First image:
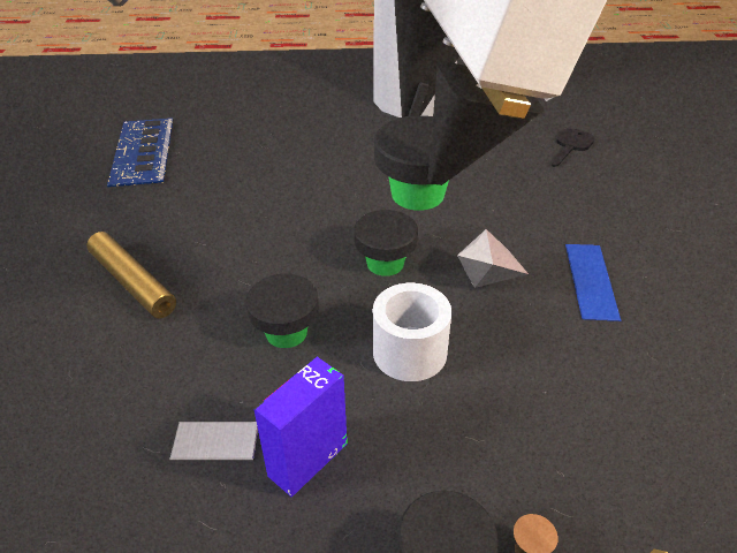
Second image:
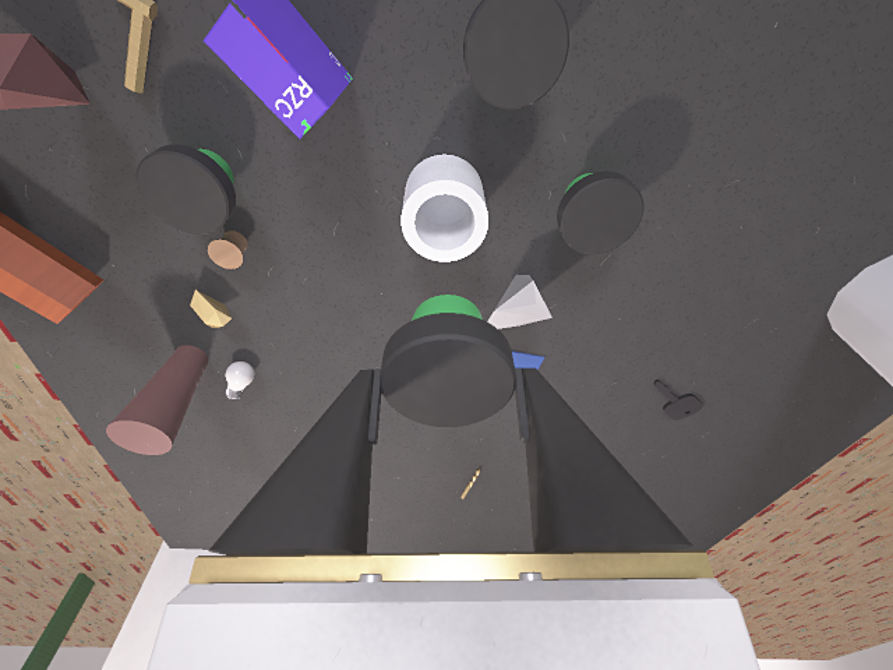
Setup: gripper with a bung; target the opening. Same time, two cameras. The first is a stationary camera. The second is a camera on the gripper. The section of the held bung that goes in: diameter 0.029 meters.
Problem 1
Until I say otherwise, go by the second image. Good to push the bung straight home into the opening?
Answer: Yes. It's lined up and straight, so slide it straight in.
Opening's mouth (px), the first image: [412, 309]
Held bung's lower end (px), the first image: [417, 194]
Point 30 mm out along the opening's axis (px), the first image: [414, 268]
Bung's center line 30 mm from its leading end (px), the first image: [420, 138]
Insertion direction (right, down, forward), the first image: [0.01, 0.74, 0.67]
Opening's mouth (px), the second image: [444, 223]
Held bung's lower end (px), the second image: [447, 322]
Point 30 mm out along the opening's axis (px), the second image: [445, 255]
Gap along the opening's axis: 76.0 mm
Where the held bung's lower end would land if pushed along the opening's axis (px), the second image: [444, 223]
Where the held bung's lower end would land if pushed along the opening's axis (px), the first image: [412, 309]
